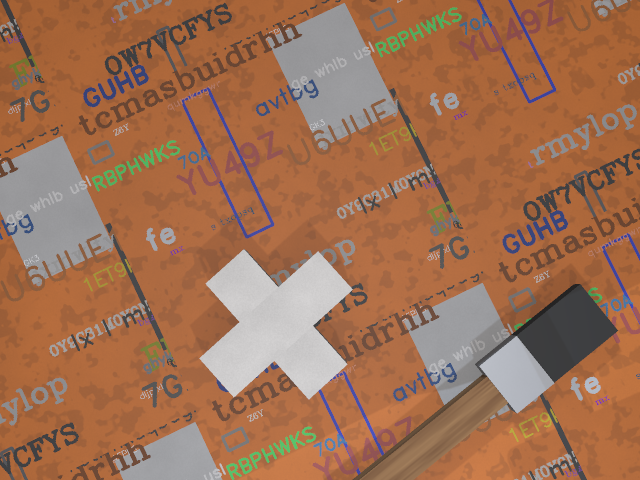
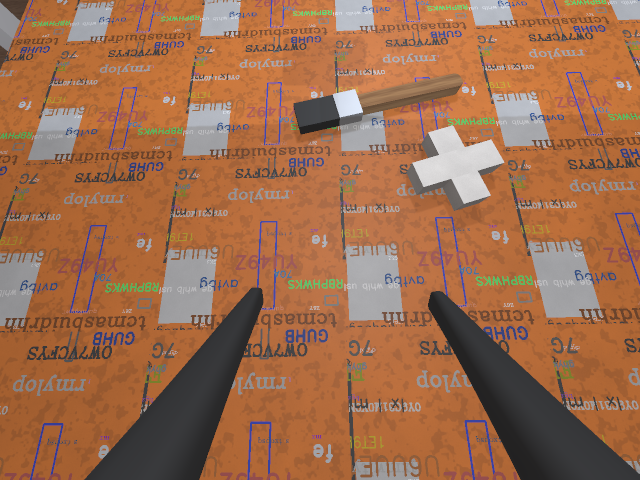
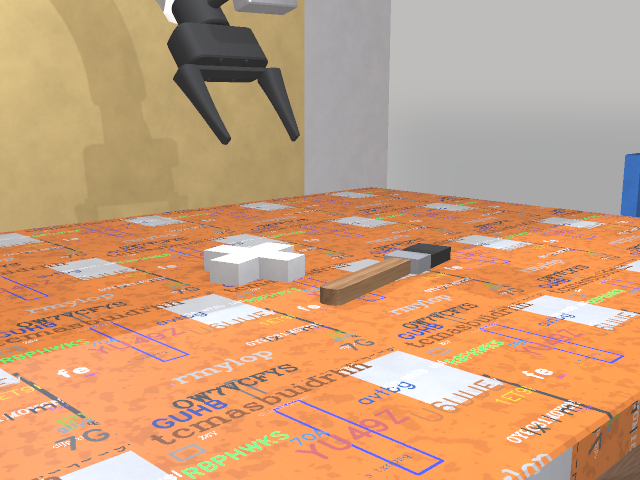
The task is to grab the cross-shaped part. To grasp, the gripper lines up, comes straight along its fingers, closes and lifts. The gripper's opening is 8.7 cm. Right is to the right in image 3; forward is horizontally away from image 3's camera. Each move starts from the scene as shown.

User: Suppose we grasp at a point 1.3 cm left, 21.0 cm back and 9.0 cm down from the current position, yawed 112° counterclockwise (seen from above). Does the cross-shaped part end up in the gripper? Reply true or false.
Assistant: true

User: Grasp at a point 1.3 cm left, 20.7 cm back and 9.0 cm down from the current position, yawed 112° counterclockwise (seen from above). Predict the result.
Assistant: It's held firmly, and lifts cleanly.

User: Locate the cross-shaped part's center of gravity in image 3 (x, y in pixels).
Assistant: [253, 262]

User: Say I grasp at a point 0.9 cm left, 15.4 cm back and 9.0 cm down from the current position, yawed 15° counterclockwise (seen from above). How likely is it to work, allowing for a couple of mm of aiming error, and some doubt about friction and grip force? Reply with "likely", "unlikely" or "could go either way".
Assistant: likely

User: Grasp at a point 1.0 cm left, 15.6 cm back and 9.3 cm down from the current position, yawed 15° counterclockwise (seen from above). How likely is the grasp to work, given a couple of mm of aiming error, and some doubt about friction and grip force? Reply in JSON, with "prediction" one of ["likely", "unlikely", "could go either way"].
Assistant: {"prediction": "likely"}

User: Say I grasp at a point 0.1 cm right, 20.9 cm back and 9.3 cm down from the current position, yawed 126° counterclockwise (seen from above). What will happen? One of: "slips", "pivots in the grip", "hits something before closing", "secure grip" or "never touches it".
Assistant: secure grip

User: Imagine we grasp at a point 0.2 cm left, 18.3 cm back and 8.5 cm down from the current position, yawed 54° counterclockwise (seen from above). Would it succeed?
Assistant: No

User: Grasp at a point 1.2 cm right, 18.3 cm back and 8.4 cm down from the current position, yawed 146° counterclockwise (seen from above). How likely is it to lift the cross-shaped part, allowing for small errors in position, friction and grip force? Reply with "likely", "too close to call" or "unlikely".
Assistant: unlikely

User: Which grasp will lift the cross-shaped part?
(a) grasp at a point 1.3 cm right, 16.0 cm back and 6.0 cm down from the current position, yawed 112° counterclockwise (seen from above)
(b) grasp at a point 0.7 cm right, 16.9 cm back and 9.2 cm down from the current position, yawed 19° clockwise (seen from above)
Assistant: (b)
